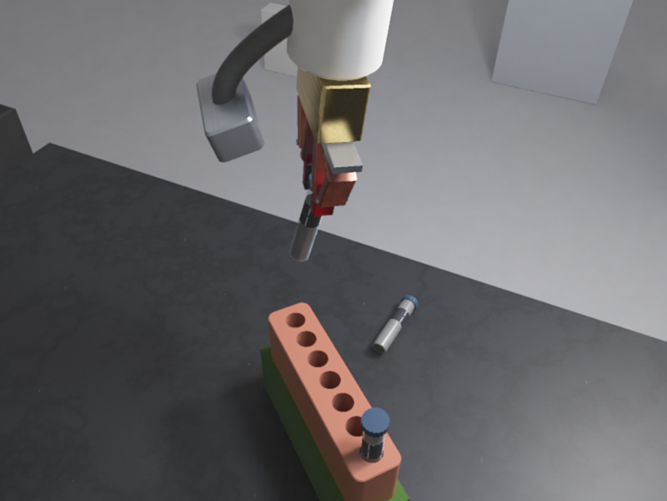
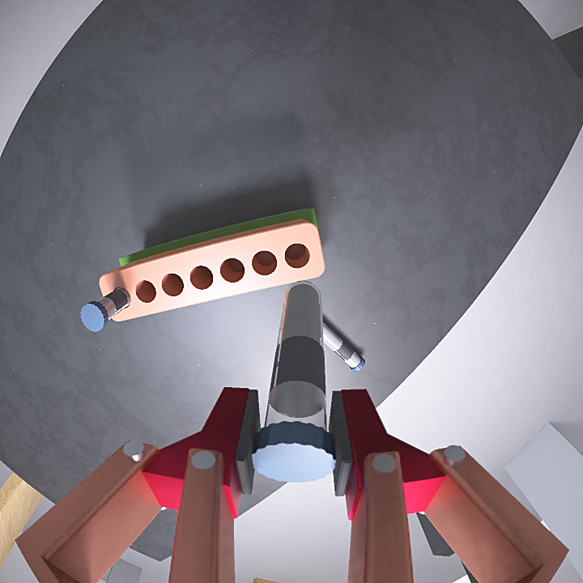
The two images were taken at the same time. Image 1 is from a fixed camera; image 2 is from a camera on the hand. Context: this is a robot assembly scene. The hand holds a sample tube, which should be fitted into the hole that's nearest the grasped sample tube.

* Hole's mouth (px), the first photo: [295, 320]
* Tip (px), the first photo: [298, 255]
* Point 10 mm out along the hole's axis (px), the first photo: [295, 312]
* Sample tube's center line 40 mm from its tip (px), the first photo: [309, 219]
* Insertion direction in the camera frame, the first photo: [-0.02, 0.73, 0.69]
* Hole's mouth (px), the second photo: [297, 255]
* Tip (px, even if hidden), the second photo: [303, 295]
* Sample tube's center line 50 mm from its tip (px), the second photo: [298, 377]
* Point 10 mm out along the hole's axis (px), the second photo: [298, 258]
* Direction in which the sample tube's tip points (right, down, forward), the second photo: [0.06, -0.48, 0.88]
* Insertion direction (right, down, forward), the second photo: [-0.05, -0.28, 0.96]
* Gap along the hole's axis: 82.5 mm
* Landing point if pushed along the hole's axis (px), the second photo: [293, 261]
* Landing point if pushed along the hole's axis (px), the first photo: [300, 321]

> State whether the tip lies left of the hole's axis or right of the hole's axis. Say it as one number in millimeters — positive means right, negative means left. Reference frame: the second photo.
-3.0

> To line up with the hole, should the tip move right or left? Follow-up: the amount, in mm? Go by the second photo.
Right, 3.0 mm

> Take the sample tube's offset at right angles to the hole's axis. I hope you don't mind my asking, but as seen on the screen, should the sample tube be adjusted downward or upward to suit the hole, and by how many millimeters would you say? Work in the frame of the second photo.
Upward, 4.2 mm

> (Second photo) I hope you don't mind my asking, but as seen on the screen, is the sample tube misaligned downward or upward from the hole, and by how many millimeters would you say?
Downward, 4.2 mm

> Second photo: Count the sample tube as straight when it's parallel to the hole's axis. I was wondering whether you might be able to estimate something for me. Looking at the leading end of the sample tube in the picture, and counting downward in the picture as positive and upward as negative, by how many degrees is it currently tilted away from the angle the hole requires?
-13°

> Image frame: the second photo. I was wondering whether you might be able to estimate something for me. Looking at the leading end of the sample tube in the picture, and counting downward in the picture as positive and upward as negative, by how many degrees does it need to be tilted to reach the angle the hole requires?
+13°

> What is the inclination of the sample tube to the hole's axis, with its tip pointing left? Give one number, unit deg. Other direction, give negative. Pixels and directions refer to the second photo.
-6

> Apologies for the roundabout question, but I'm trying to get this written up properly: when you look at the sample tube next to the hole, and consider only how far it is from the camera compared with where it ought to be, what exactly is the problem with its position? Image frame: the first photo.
It's too close to the camera
